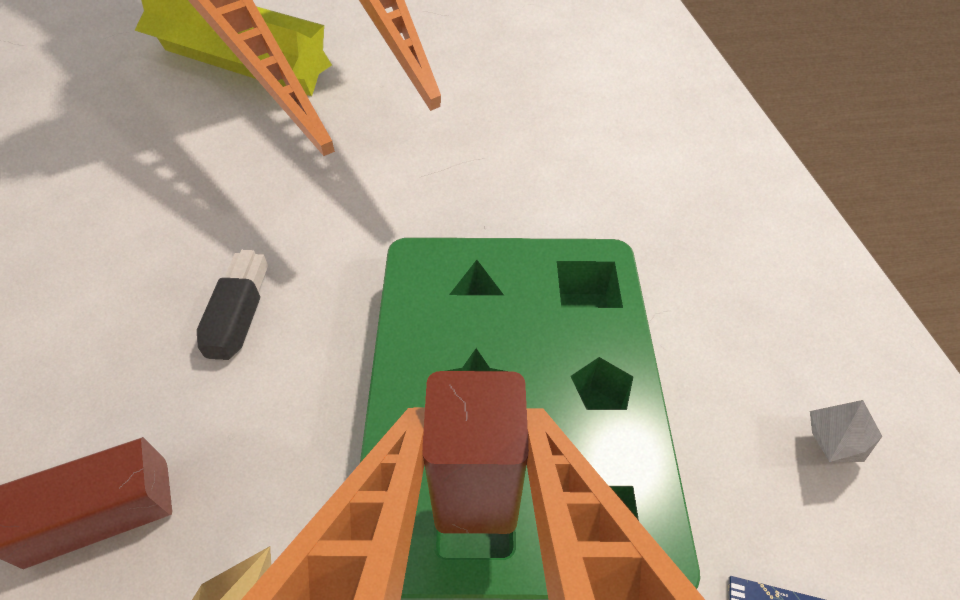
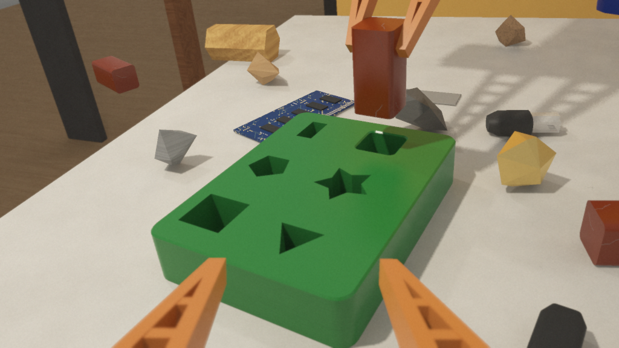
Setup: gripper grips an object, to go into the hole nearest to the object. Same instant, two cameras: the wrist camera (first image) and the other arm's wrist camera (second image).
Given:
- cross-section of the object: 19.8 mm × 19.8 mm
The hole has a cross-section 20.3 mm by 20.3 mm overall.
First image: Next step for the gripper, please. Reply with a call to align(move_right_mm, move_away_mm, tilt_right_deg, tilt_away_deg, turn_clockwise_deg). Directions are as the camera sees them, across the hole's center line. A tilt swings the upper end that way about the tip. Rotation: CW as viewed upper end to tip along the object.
align(-0.2, -0.1, 0, 0, 0)
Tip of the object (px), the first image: [476, 492]
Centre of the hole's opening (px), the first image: [474, 517]
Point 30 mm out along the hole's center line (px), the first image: [475, 474]
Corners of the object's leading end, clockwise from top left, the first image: [437, 454], [514, 454], [517, 533], [433, 533]
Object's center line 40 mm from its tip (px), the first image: [475, 416]
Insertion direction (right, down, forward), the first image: [-0.01, 0.61, 0.79]
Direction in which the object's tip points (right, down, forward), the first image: [0.00, 0.62, 0.79]
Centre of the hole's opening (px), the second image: [381, 142]
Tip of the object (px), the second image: [380, 108]
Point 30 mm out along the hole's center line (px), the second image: [380, 85]
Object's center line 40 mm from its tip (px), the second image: [379, 24]
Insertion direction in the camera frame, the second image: [0.08, 0.86, 0.50]
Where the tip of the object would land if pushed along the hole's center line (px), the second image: [380, 142]
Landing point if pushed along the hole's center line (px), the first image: [475, 517]
